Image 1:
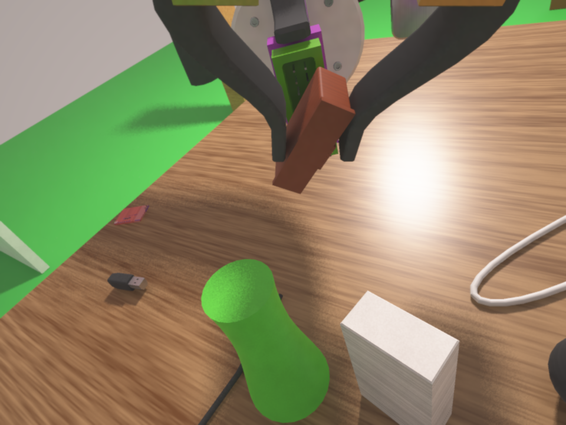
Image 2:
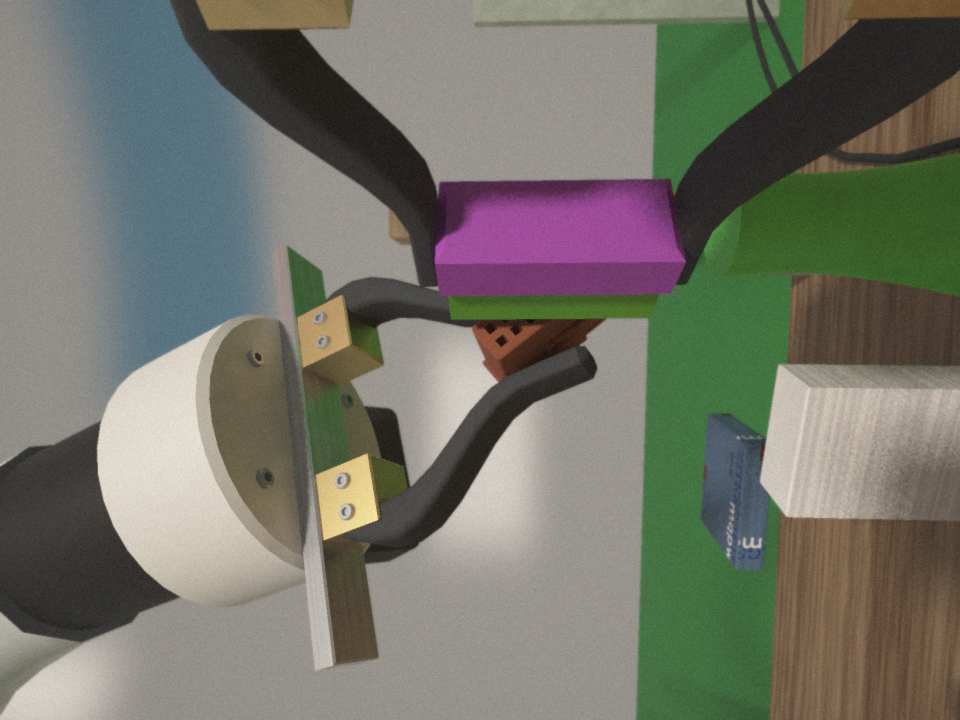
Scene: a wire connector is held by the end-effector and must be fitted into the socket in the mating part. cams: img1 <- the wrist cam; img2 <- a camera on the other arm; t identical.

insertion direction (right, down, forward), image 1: [-0.01, -0.65, 0.76]
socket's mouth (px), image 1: (308, 110)
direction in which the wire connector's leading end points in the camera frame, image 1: [0.02, -0.77, 0.64]
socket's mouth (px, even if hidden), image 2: (548, 286)
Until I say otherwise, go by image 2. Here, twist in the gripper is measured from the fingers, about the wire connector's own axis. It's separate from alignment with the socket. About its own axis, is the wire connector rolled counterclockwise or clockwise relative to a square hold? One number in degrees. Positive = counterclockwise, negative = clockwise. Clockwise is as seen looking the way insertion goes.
-23.0
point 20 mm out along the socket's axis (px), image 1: (311, 135)
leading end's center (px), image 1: (308, 114)
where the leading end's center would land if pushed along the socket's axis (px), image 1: (307, 110)
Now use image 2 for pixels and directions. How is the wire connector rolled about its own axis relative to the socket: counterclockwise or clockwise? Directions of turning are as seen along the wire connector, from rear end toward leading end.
clockwise
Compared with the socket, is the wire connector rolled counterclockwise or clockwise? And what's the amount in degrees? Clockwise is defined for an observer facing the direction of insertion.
clockwise, 37.0°
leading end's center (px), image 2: (546, 295)
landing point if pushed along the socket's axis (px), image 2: (547, 285)
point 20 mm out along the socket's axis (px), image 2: (541, 331)
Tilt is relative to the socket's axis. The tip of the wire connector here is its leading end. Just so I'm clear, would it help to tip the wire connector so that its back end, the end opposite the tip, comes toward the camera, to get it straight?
Yes
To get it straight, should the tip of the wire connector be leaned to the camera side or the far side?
Lean it 5.8° to the far side.
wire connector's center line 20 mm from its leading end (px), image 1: (309, 150)
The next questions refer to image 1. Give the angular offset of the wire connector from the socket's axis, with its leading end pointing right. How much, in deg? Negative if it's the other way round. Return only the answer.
+4.0
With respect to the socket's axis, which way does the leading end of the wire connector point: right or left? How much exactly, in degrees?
right, 4.0°
